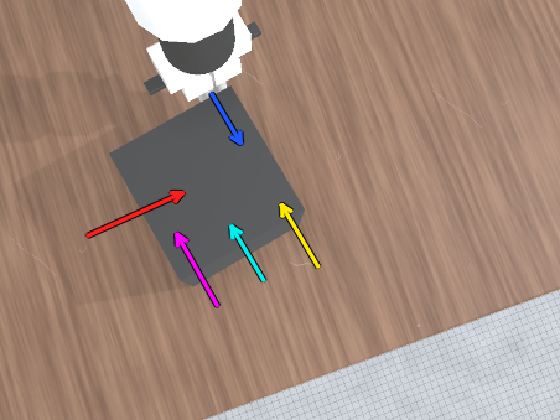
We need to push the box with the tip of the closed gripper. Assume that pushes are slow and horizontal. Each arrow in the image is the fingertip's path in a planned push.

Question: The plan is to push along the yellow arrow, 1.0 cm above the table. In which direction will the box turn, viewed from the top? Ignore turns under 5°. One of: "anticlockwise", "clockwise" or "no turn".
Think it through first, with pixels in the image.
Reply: The push goes from (318, 266) to (281, 205).
In the image, it goes mostly up.
The center of mass is at (211, 192). Projected to the push's height, it's at (214, 199).
The push's line passes right of the center of mass.
Pushing up, right of the center of mass, turns it counterclockwise.
Answer: anticlockwise
